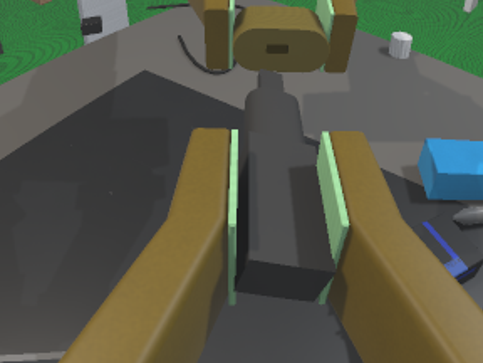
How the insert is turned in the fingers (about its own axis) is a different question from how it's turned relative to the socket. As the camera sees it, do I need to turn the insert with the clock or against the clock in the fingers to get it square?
against

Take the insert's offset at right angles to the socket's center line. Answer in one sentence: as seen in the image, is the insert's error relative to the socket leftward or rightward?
Its error is leftward.

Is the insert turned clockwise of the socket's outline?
Yes.

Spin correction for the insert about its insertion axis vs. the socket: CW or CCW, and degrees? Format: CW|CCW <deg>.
CCW 14.3

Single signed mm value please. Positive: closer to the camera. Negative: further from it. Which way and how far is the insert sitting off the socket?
-1.6

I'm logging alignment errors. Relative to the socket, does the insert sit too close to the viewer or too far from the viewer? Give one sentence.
It sits too far from the viewer.

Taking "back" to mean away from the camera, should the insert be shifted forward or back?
forward
